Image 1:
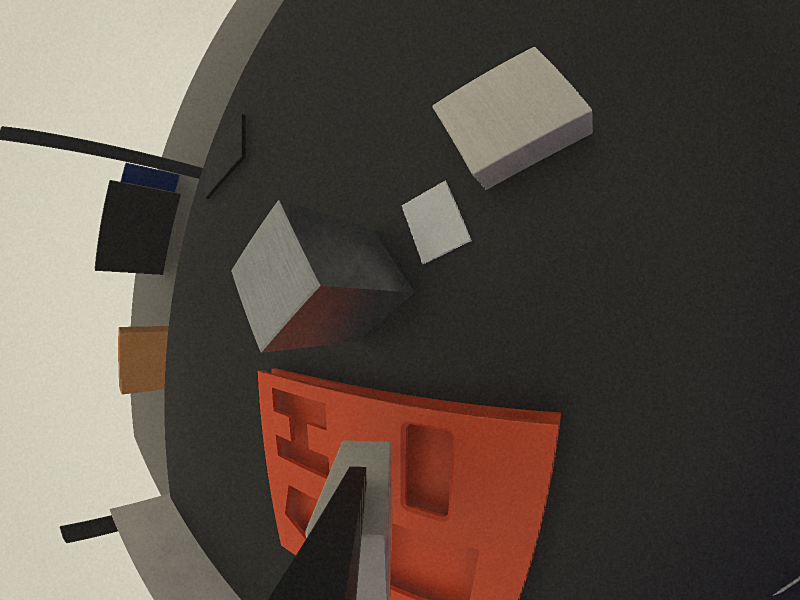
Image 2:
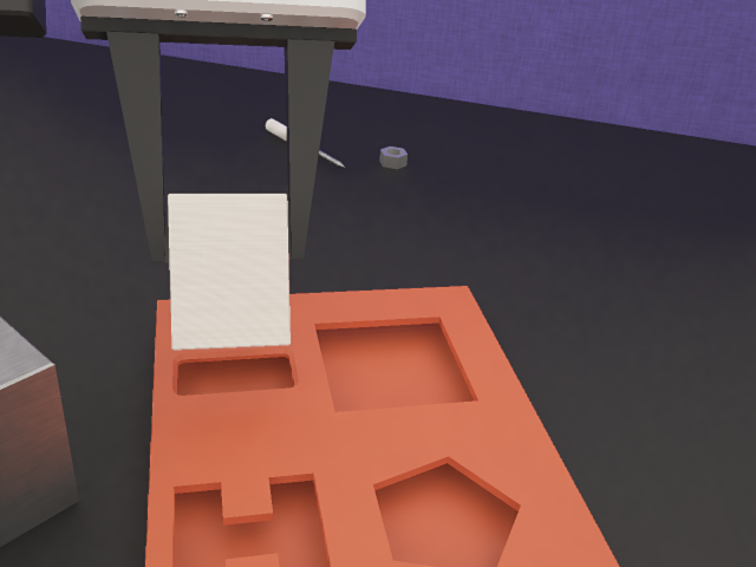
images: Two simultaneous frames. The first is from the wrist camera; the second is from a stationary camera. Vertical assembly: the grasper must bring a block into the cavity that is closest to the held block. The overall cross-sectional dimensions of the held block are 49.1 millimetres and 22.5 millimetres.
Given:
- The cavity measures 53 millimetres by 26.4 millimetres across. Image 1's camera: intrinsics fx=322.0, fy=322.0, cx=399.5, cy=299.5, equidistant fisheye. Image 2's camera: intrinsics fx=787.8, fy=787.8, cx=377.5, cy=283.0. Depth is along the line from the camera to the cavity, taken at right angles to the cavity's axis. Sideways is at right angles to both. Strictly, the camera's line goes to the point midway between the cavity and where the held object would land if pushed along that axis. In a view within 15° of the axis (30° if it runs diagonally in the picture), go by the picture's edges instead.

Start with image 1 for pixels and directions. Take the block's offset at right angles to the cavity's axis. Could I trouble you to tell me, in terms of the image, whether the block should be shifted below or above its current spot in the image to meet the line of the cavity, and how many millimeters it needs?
Below, 13.7 mm
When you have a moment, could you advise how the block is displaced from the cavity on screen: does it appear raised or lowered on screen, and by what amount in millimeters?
Raised, 13.7 mm
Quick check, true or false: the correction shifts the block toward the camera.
True
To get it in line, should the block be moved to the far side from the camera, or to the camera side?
To the camera side, 9.0 mm.
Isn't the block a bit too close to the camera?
No
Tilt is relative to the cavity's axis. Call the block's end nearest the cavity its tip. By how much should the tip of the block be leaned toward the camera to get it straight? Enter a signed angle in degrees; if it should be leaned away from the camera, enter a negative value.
21°
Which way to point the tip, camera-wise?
Toward the camera.
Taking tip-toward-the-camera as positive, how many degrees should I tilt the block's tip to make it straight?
21 degrees
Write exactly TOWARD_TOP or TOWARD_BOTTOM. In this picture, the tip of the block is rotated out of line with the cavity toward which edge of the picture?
TOWARD_TOP
